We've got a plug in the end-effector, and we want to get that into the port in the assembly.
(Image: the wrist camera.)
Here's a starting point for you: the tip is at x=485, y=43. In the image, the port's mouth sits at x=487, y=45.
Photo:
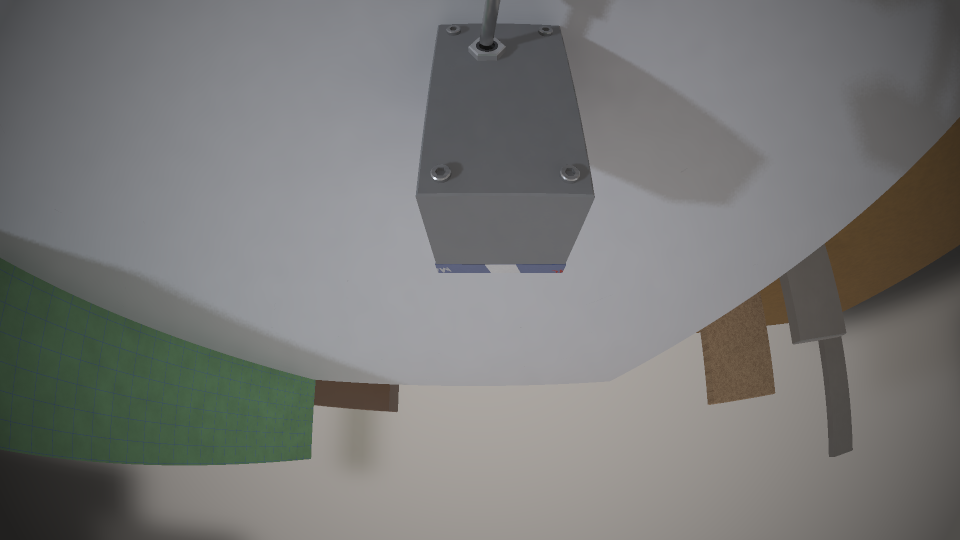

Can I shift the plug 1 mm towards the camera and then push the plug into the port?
Not yet. Tilt the plug's tail end 7° left, pivoting on its tip. Then make that move, and push it straight in.

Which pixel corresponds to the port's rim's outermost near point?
x=487, y=50

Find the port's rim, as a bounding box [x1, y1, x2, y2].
[479, 41, 495, 50]

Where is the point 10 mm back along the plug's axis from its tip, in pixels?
x=490, y=16

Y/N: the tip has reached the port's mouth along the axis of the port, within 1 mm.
yes

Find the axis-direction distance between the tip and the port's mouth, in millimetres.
0 mm

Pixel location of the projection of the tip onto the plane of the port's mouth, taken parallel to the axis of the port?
x=485, y=44

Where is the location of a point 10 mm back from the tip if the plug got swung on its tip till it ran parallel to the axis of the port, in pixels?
x=485, y=15
